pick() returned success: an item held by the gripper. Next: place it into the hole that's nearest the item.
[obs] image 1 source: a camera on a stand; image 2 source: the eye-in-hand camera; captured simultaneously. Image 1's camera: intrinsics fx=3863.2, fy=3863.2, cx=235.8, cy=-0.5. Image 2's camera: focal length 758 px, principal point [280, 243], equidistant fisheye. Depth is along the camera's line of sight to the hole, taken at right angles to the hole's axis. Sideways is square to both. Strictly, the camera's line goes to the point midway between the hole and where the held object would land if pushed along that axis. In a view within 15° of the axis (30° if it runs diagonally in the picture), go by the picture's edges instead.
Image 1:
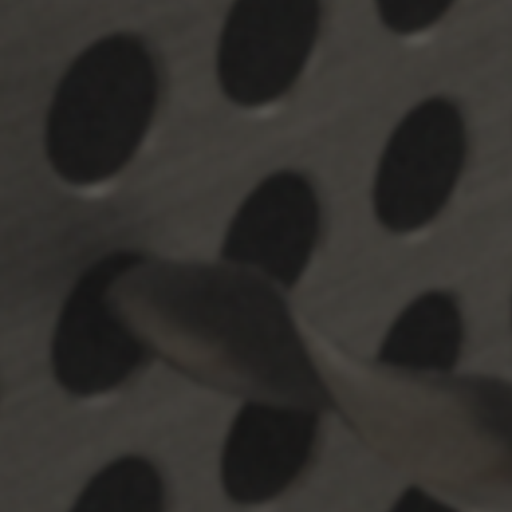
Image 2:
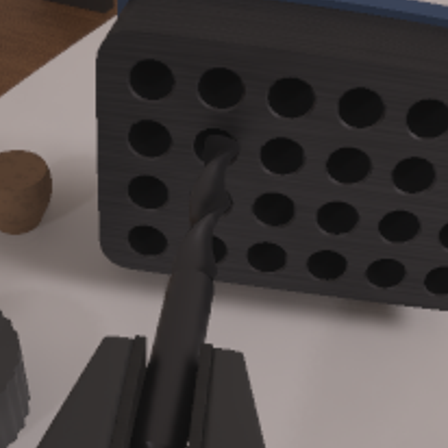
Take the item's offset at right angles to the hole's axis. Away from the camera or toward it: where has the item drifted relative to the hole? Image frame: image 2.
Toward it

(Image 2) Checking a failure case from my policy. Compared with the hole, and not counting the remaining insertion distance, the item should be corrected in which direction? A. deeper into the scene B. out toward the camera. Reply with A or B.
A

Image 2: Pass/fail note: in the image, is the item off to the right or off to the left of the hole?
Off to the right

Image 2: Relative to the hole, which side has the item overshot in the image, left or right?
Right
